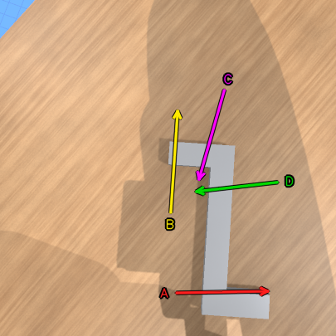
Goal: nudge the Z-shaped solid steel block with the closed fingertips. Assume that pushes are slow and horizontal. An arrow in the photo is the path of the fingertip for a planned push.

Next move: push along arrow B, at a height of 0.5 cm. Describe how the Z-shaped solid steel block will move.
It slides, and turns clockwise by about 10° (seen from above).
